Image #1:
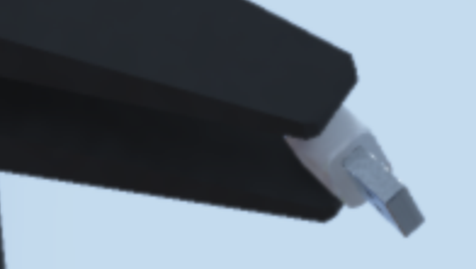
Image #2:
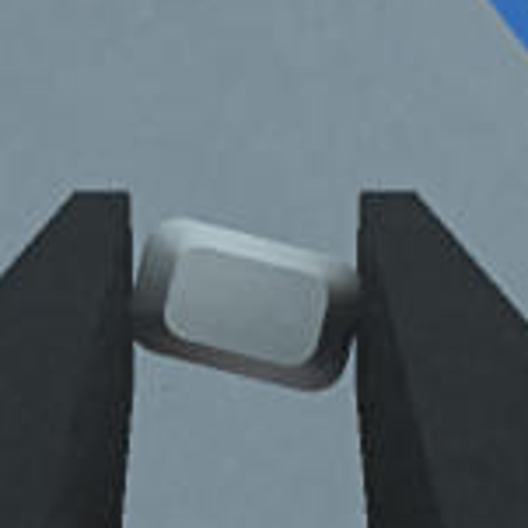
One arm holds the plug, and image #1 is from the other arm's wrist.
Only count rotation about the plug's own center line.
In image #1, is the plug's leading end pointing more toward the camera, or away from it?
Toward

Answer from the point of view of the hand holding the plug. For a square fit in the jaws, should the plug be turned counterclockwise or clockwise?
Counterclockwise

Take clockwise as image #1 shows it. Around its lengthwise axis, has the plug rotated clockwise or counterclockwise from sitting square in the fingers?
Counterclockwise

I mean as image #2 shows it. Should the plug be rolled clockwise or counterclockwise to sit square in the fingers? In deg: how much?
Counterclockwise, 15°

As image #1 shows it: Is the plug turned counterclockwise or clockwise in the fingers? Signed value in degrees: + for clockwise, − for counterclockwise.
-15
